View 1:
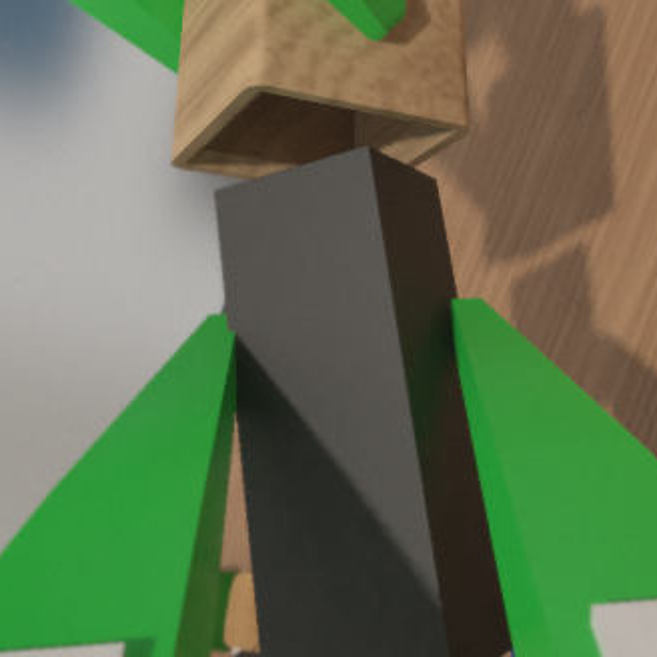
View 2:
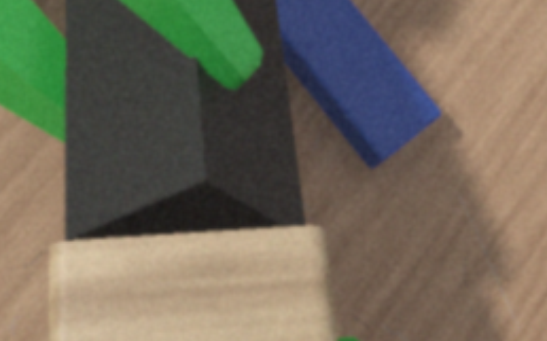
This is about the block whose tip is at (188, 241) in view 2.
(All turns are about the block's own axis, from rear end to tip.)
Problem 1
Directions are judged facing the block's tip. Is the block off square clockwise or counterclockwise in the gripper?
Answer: Clockwise
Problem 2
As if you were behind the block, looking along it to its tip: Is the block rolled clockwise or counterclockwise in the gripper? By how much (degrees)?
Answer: Counterclockwise, 26°
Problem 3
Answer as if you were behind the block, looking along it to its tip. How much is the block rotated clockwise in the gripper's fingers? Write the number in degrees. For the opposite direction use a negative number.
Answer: -26
